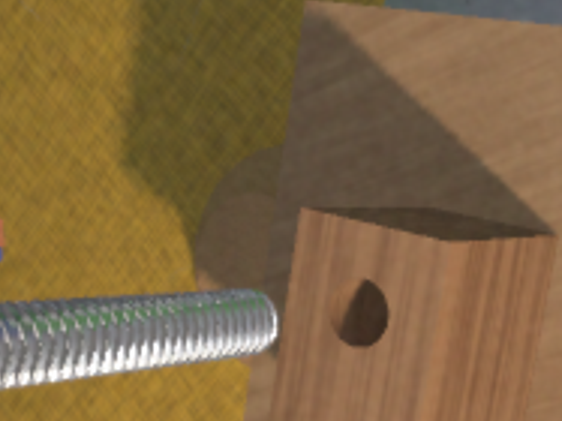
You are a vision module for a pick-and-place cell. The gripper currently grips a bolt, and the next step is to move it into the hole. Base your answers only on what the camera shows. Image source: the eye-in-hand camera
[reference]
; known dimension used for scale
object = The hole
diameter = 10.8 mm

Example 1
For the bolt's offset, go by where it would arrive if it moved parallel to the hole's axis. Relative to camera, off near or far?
Far

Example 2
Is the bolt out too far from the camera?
Yes

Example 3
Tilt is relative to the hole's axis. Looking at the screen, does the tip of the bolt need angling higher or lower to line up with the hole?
Higher

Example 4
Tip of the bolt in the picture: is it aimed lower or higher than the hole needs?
lower

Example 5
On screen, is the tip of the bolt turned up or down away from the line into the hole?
down
